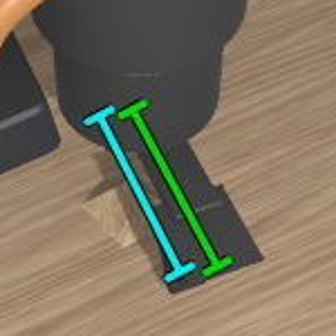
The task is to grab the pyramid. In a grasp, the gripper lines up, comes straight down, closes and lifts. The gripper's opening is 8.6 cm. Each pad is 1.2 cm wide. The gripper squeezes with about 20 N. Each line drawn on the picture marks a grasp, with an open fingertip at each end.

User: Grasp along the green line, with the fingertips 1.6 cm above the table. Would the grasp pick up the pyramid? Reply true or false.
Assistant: false
